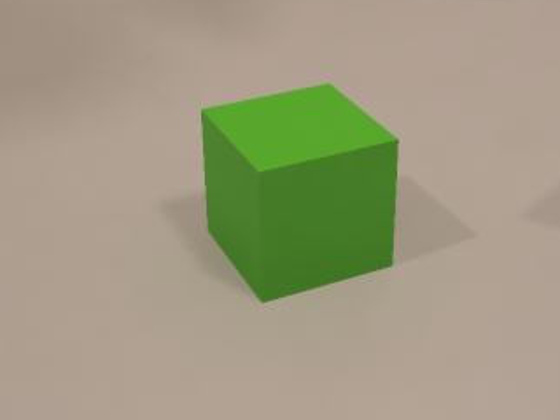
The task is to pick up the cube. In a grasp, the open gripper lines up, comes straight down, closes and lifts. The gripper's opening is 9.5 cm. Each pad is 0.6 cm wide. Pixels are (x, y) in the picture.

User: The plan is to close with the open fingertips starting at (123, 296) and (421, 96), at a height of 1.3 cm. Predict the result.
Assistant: It's held firmly, and lifts cleanly.
